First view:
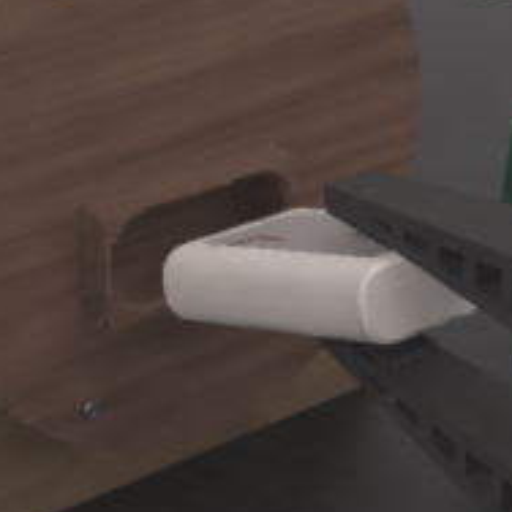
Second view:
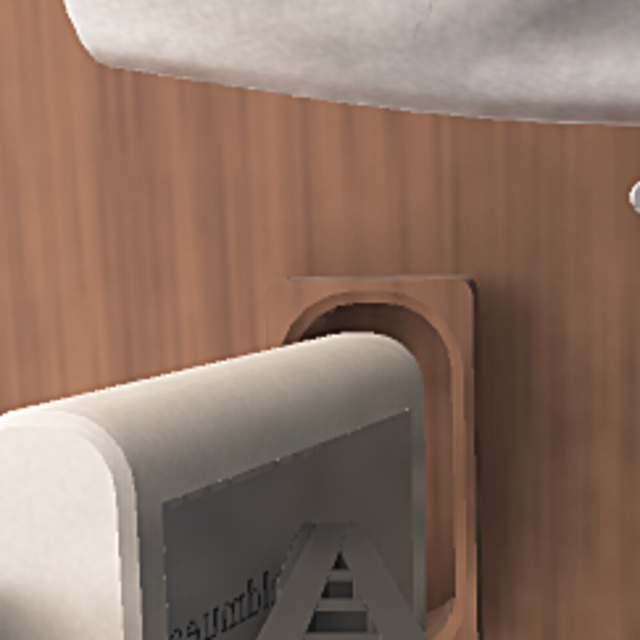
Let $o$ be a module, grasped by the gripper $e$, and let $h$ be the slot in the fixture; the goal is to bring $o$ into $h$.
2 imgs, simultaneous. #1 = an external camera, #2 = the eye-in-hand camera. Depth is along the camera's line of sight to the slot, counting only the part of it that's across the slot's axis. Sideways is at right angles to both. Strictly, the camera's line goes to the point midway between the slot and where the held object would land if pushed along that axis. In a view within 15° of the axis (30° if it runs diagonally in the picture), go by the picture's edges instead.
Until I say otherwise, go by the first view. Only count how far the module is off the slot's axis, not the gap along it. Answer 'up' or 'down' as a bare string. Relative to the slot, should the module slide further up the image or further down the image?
up
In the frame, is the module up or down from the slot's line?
It's down from the line in the frame.
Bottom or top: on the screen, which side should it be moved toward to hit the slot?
top
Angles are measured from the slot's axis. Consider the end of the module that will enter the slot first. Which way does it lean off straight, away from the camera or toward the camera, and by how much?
Away from the camera, 9.6°
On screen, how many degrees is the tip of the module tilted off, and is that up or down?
11.8°, down
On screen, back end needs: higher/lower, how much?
Lower, 11.8°
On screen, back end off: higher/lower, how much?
Higher, 11.8°
